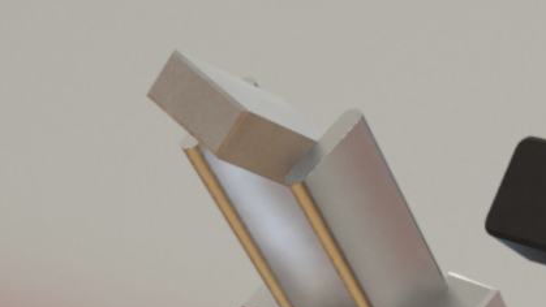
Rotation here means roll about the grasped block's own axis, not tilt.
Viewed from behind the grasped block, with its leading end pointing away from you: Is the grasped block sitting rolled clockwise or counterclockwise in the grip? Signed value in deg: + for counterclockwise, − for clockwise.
16.6
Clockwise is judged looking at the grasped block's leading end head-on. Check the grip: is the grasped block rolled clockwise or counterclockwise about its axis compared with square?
Clockwise
